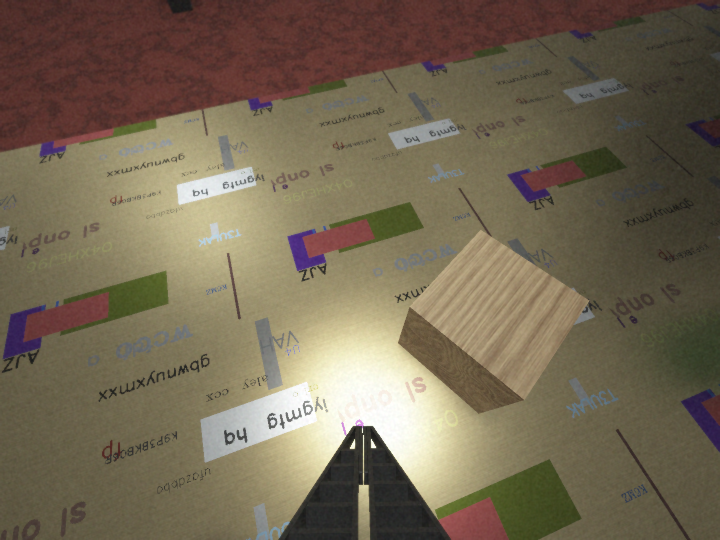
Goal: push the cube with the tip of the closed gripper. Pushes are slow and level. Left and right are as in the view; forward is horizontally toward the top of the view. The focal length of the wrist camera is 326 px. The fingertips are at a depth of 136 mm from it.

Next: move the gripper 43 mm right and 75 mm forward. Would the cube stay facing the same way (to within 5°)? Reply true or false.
false

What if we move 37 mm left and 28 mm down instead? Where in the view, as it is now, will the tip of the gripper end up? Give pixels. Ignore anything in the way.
(287, 433)
